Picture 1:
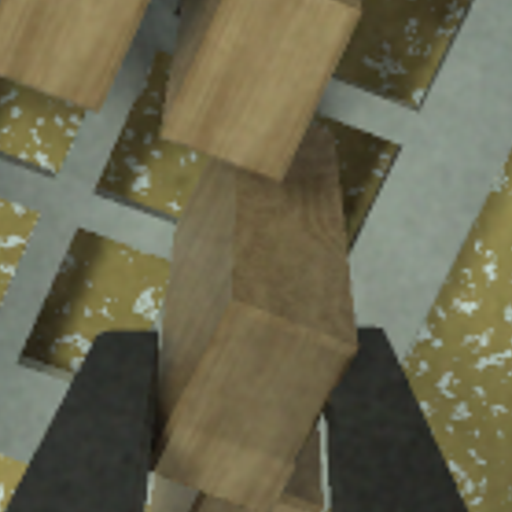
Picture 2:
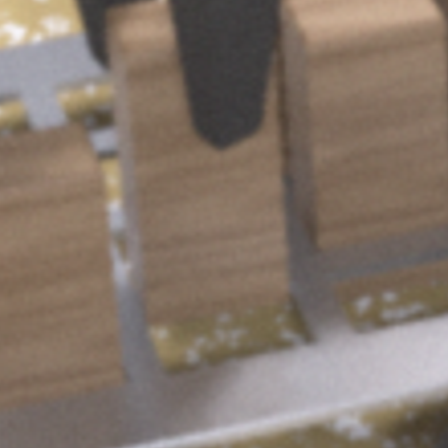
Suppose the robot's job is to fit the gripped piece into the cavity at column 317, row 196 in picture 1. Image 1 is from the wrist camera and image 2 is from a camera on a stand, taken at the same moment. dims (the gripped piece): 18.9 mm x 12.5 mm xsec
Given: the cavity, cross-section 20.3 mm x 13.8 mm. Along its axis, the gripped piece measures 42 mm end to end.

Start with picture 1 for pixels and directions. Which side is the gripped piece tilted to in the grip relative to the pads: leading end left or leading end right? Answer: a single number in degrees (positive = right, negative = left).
0
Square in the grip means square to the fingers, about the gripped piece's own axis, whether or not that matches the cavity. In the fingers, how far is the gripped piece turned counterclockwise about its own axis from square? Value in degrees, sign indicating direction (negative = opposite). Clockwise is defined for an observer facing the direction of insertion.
-24
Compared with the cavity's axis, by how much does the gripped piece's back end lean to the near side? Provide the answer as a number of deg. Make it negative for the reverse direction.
0
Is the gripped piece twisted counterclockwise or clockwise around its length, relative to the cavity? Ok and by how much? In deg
1° clockwise
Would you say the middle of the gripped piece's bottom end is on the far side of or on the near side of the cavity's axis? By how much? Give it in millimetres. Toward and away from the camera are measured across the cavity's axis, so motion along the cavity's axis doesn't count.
2.9 mm to the near side
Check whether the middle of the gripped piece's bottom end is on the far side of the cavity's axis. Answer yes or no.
no
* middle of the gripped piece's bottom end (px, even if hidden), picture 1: (254, 178)
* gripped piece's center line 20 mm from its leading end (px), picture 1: (252, 273)
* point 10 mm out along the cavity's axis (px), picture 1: (321, 241)
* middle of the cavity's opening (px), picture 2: (229, 327)
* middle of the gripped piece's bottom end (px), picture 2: (208, 290)
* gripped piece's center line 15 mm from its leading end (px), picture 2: (201, 195)
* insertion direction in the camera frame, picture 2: [0.07, 0.91, 0.40]
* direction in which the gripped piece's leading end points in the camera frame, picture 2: [0.07, 0.91, 0.40]
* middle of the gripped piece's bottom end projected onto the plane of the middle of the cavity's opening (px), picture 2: (208, 291)
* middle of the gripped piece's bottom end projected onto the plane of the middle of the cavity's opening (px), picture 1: (254, 177)
